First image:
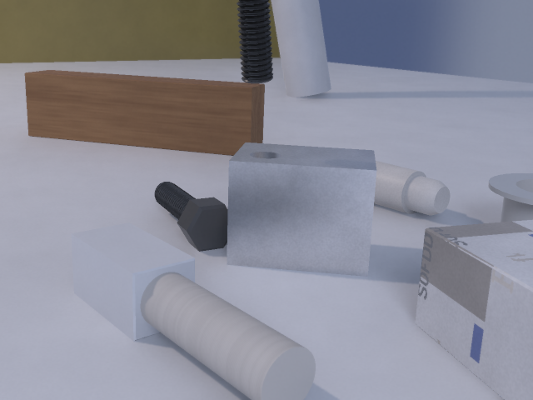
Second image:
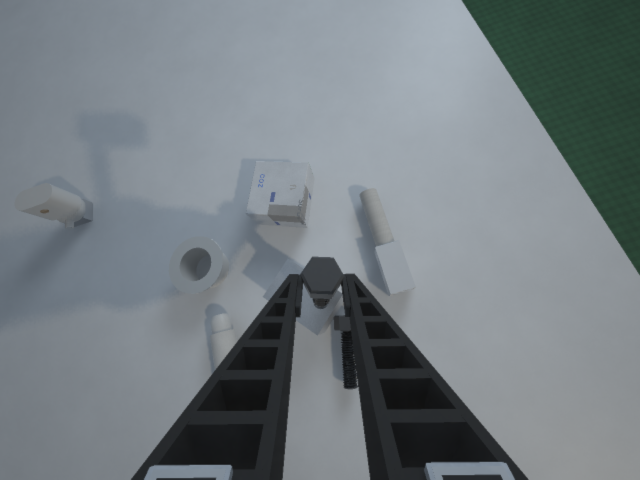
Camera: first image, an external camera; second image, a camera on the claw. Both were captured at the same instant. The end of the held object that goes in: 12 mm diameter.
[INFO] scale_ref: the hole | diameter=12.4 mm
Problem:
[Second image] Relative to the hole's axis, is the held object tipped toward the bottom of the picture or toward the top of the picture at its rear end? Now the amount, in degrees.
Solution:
8° up
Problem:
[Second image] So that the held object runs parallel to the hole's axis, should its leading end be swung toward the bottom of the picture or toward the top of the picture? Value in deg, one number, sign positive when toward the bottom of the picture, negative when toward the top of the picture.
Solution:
-8
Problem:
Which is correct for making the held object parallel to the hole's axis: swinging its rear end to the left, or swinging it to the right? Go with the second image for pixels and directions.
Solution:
left
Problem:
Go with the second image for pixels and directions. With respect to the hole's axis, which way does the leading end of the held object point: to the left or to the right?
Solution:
left
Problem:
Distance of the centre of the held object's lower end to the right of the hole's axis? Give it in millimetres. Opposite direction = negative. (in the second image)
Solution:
5
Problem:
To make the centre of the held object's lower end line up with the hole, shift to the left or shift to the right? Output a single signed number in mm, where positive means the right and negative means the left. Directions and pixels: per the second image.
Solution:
-5
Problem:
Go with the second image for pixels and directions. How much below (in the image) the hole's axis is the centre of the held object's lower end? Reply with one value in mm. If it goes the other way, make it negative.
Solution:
0
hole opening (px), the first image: [265, 155]
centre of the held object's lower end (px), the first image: [257, 79]
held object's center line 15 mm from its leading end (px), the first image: [255, 38]
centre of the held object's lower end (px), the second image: [321, 298]
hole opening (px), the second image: [320, 301]
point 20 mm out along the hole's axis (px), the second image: [316, 299]
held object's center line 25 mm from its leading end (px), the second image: [321, 289]
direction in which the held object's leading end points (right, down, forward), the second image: [-0.01, 0.40, 0.92]
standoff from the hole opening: 29 mm
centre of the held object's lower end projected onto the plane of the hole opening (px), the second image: [326, 300]
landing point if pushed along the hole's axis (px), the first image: [255, 156]
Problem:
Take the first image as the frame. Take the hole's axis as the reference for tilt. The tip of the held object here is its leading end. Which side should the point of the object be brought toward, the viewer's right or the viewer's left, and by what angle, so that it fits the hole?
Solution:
The viewer's left, 5°
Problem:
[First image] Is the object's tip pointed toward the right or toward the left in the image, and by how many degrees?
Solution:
Toward the right, 5°
